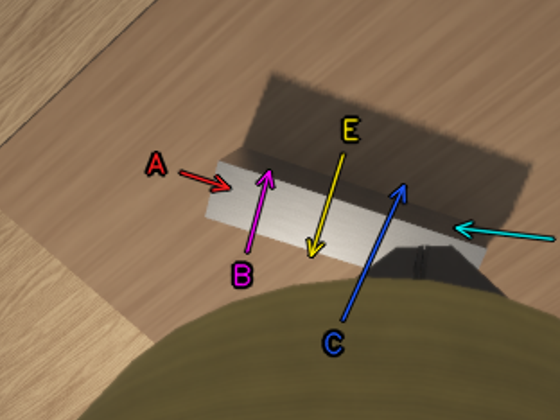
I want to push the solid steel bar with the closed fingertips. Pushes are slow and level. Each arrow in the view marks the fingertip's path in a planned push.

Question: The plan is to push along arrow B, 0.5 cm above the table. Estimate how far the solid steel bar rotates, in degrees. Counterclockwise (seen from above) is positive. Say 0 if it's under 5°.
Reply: -25
